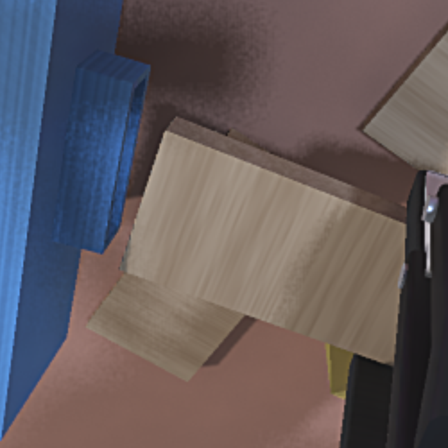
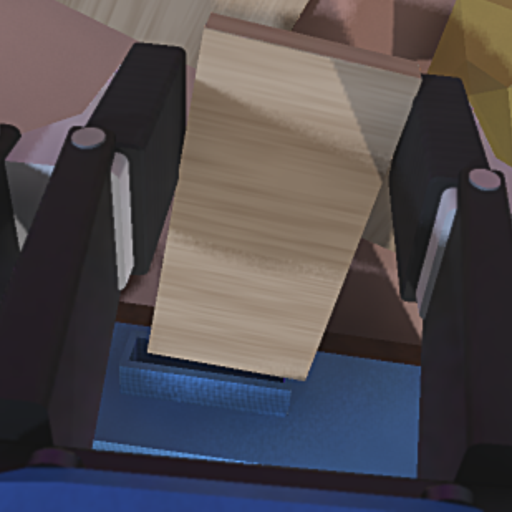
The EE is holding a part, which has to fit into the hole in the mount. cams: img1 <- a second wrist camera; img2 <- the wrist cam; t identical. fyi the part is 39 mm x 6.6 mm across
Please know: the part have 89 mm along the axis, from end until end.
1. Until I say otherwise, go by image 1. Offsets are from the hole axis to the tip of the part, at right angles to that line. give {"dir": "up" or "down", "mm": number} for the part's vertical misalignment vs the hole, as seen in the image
{"dir": "down", "mm": 5.7}
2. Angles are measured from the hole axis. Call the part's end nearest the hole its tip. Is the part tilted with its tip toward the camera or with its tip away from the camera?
It's tilted 3° with its tip toward the camera.
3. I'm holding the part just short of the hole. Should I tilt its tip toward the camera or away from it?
Away from the camera.
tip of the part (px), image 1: (146, 195)
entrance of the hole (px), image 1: (125, 162)
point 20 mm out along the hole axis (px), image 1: (216, 187)
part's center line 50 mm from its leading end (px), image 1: (357, 274)
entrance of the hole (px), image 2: (209, 359)
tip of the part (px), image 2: (228, 356)
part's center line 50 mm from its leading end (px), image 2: (270, 207)
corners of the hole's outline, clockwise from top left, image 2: (136, 337), (287, 359), (284, 383), (128, 360)
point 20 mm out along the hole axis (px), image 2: (214, 306)
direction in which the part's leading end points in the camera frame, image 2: [-0.24, 0.81, 0.53]
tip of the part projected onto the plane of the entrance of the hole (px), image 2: (227, 371)
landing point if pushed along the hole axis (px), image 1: (117, 187)
